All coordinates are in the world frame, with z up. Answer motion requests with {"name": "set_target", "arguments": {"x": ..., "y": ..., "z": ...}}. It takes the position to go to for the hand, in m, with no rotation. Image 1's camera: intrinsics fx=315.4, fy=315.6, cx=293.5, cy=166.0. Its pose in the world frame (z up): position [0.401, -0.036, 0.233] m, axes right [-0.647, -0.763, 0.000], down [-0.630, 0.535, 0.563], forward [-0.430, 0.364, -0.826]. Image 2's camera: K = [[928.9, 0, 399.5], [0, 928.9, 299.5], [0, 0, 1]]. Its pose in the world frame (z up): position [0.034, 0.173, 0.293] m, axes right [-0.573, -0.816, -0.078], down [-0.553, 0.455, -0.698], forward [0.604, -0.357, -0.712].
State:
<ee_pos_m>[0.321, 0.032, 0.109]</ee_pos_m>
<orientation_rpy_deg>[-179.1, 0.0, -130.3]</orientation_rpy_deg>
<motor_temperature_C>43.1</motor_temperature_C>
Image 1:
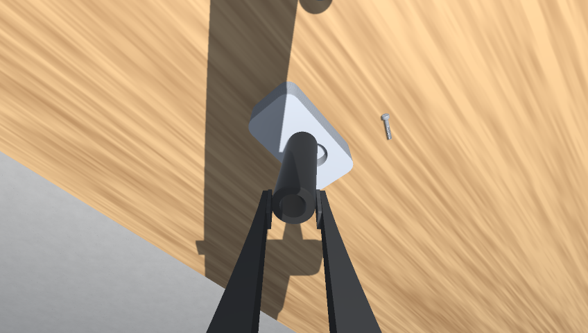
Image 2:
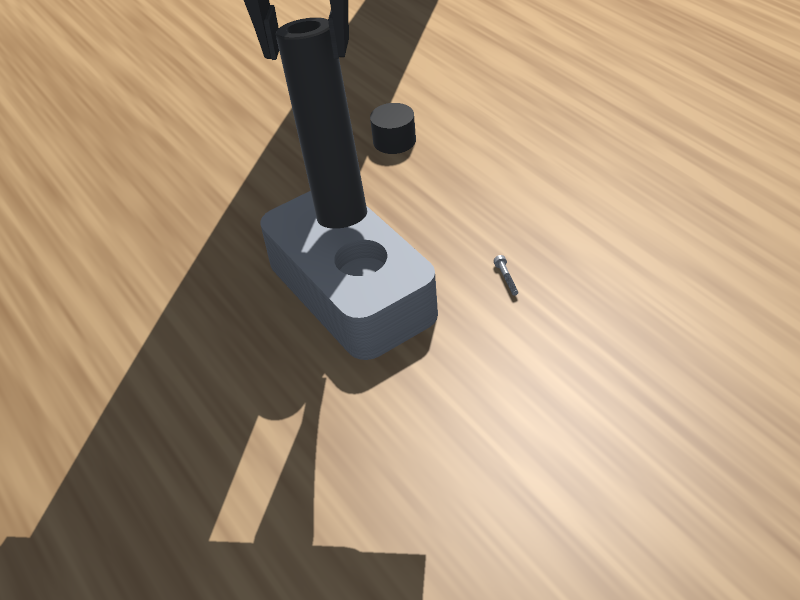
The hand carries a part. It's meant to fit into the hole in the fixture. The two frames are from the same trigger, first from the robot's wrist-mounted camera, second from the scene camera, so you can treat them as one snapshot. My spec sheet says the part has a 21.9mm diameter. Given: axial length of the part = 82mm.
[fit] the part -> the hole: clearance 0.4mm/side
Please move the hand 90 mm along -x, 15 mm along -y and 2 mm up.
{"name": "set_target", "arguments": {"x": 0.231, "y": 0.017, "z": 0.111}}
